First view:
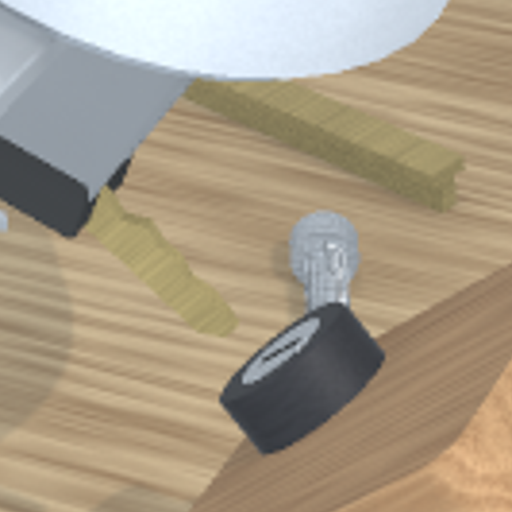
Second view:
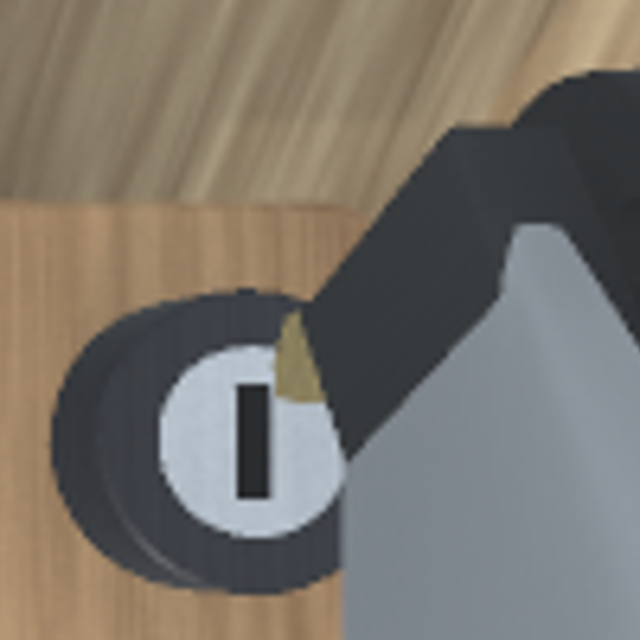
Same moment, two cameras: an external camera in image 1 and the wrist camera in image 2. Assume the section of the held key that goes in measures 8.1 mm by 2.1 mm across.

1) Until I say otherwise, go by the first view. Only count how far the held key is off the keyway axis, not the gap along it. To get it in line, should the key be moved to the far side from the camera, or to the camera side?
To the camera side, 2.5 mm.
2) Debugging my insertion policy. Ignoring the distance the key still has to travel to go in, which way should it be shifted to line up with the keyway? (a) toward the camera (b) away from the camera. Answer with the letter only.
a
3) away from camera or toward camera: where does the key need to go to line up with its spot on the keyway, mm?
toward camera, 2.5 mm
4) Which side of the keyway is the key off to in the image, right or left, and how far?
Left, 3.4 mm
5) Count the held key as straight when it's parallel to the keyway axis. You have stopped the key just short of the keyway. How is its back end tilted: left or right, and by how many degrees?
Left, 8.0°
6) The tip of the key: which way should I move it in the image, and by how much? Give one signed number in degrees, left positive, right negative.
8.0°
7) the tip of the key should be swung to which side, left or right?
left
